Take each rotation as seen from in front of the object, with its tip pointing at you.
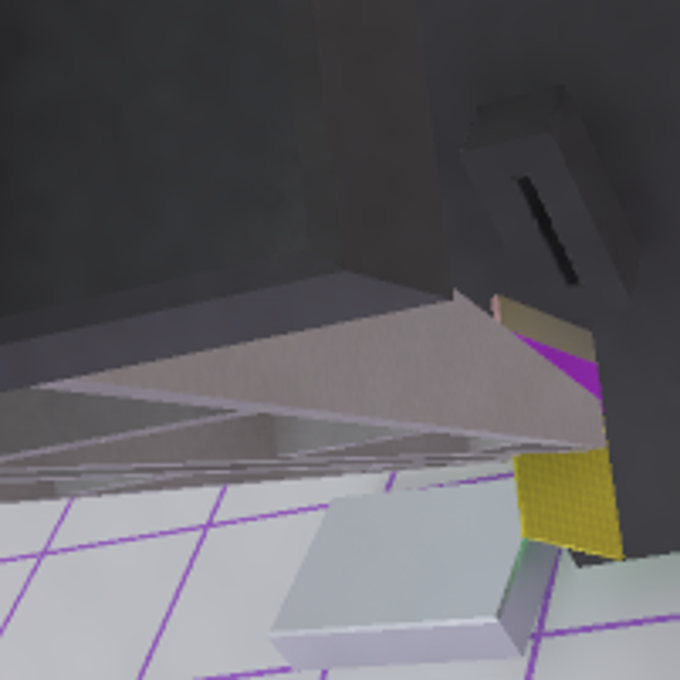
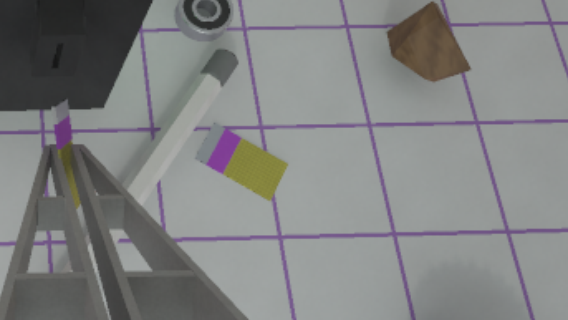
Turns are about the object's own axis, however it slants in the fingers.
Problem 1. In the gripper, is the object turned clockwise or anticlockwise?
Clockwise
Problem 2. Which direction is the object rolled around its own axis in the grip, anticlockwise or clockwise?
Clockwise
